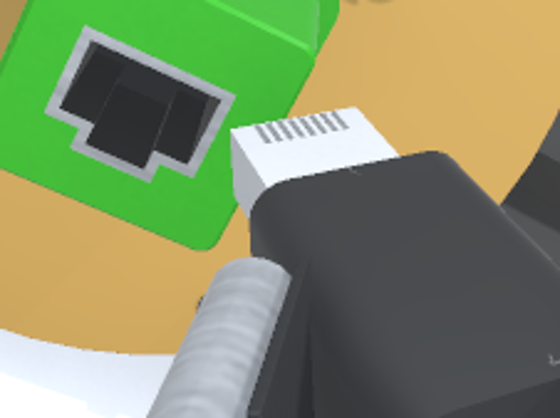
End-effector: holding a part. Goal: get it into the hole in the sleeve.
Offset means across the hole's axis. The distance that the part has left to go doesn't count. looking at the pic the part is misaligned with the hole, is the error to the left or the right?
to the right

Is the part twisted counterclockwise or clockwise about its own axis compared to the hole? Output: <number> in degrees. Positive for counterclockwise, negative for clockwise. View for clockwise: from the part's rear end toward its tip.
29

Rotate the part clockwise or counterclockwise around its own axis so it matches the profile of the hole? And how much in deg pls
29 degrees clockwise

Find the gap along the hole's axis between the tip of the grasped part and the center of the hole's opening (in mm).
2.3

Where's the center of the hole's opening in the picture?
(140, 104)

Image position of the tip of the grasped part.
(294, 149)
